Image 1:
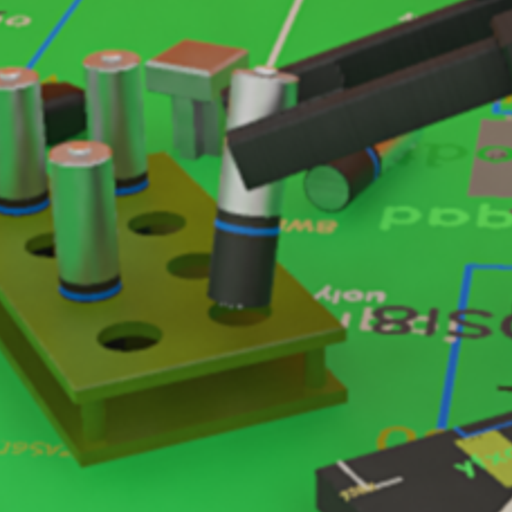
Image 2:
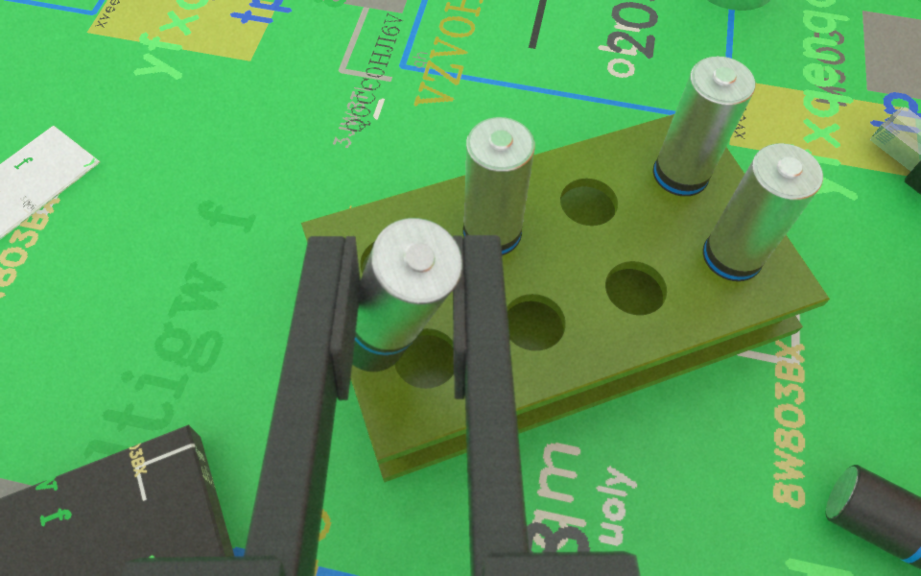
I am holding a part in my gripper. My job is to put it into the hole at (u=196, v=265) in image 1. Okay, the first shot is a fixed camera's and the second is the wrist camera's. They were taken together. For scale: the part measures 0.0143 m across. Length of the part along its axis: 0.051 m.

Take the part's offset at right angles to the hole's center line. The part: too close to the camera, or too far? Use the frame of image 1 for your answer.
Too close
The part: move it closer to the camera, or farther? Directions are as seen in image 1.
Farther
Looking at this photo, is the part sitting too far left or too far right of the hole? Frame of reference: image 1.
It's sitting too far right.
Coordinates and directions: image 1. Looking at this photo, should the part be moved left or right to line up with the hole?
It should be moved left.
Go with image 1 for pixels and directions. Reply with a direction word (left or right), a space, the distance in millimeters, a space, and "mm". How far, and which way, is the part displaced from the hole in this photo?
right 9.2 mm
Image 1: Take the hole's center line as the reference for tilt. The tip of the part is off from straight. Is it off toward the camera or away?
toward
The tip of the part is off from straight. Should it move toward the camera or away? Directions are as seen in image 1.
away
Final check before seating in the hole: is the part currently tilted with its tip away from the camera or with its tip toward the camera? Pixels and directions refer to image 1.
It is tilted with its tip 14° toward the camera.
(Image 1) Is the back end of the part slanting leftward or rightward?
It slants rightward.
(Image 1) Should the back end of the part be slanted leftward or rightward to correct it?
It should be slanted leftward.
